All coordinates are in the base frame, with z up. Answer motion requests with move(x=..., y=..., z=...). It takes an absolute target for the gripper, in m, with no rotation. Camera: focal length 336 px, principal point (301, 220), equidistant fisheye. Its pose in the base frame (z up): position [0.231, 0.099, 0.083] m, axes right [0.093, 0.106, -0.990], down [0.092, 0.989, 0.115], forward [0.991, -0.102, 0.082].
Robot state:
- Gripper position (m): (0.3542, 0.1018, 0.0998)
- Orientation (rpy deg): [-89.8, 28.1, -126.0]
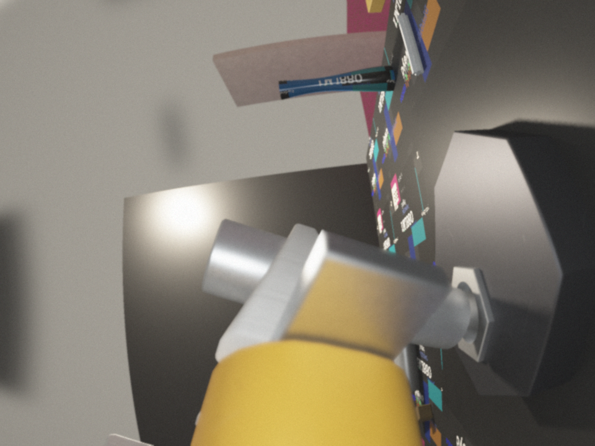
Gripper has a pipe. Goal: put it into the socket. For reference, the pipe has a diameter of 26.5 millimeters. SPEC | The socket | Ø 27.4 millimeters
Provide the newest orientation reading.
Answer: [-89.8, 28.1, -126.0]
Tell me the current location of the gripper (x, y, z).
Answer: (0.3542, 0.1018, 0.0998)
